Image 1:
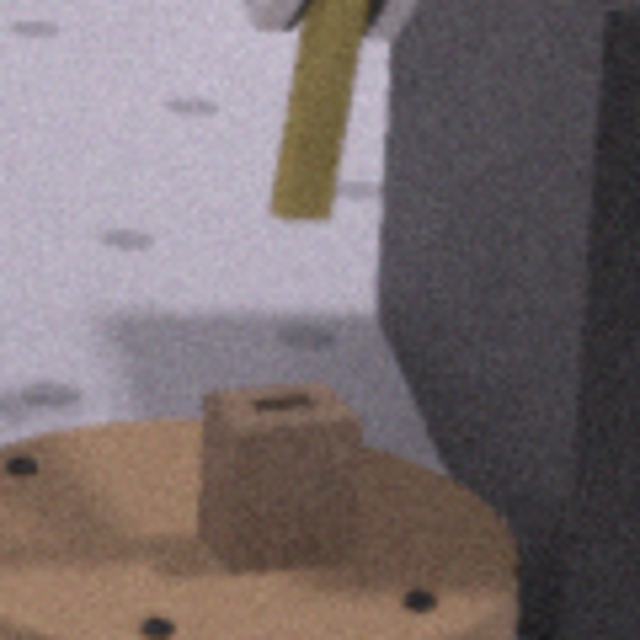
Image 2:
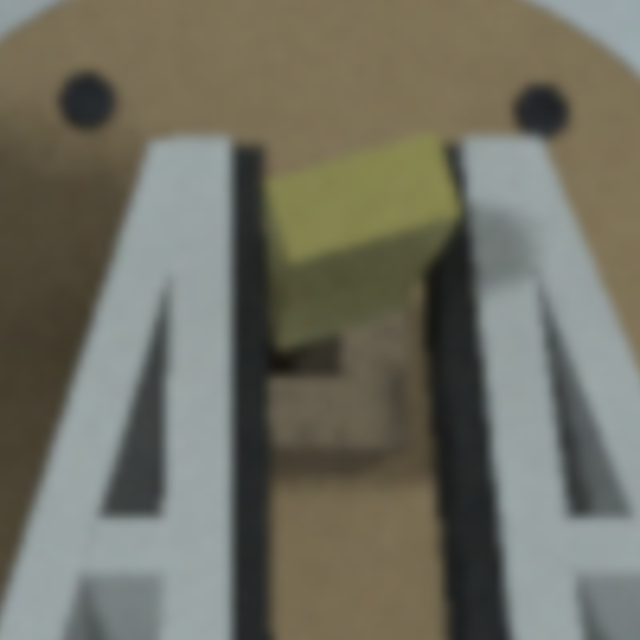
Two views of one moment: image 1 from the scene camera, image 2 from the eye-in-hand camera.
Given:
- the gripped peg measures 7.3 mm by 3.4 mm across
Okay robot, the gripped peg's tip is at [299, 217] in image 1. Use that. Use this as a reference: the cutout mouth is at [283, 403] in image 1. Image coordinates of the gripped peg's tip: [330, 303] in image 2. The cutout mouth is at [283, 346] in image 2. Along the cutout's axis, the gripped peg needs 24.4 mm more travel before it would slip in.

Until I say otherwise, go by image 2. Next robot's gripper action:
Tilt the gripped peg's tail end 9° right and 4° up in the image, pivoting on its tip. Twist it 16° clockwise, as seen from its tail end. Shift the gripped peg 1.2 mm right and 0.9 mm up in the image. Then push it straight in.
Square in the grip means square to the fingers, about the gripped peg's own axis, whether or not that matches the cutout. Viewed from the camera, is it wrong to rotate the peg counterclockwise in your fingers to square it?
Yes
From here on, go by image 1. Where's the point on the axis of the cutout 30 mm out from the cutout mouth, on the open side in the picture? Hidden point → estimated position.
[295, 178]
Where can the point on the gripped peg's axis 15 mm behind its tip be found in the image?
[319, 100]
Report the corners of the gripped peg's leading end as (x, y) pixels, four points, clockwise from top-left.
[268, 213], [314, 212], [330, 220], [284, 221]
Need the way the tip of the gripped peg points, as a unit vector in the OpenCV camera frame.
[-0.14, 0.97, 0.19]
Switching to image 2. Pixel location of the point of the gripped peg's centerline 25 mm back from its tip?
[343, 261]
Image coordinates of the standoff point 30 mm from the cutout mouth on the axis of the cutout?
[369, 272]
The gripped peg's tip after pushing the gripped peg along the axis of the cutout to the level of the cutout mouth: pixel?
[265, 359]
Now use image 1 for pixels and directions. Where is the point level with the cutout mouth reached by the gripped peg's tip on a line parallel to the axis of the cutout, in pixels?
[289, 399]
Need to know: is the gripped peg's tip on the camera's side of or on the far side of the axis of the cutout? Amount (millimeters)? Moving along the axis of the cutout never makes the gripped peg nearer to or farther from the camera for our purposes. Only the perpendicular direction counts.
1.3 mm to the far side
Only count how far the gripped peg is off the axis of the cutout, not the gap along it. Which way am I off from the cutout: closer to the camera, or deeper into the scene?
Deeper into the scene.
